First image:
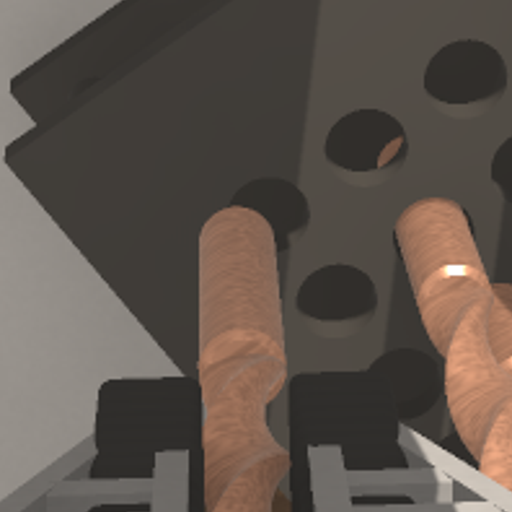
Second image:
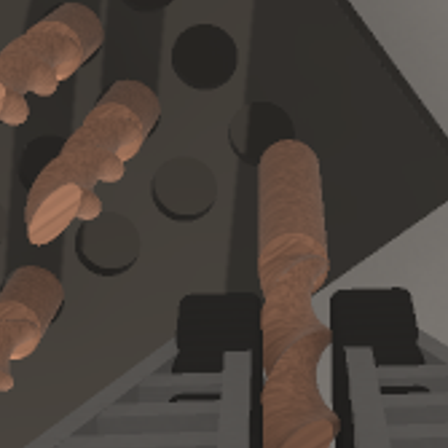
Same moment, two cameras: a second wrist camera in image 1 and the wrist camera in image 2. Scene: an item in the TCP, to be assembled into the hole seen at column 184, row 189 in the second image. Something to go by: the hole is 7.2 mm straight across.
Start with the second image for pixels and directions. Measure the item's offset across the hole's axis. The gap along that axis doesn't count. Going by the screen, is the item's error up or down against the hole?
The error is up on the screen.

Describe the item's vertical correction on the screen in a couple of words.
Move it down

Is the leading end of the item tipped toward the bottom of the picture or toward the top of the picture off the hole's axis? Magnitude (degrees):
Up, 7 degrees

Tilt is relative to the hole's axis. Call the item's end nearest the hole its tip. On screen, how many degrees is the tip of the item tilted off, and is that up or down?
7°, up

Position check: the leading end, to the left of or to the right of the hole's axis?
Right

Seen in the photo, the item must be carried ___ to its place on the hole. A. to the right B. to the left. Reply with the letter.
B

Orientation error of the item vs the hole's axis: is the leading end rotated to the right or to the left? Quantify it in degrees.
Left, 3 degrees

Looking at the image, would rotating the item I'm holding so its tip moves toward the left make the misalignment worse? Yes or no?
Yes
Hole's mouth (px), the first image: (366, 148)
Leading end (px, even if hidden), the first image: (236, 240)
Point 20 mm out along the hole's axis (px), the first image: (396, 250)
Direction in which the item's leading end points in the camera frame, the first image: [-0.04, -0.22, 0.97]
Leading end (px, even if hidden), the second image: (288, 166)
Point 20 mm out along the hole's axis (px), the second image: (164, 233)
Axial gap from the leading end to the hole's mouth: 8 mm
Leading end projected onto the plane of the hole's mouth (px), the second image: (291, 150)
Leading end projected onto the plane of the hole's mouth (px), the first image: (230, 197)

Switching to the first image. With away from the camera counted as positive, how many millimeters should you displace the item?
-2 mm

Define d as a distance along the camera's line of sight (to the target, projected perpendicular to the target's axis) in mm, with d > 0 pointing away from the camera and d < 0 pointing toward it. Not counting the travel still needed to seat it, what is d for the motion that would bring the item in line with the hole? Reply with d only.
-2

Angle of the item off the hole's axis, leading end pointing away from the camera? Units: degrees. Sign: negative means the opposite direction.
7
